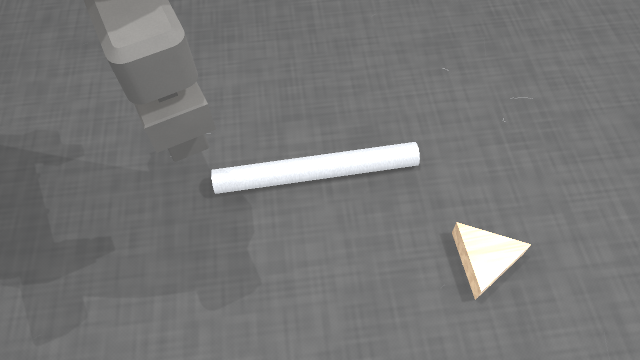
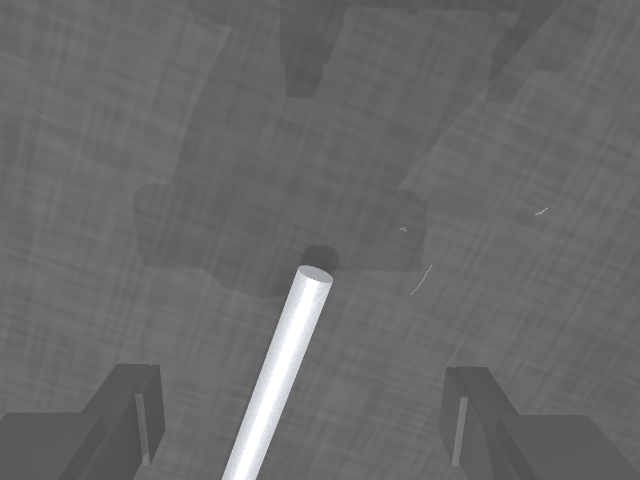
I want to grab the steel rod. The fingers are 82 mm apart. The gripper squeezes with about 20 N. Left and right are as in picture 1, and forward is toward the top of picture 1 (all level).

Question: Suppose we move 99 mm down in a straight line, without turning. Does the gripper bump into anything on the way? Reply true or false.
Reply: false
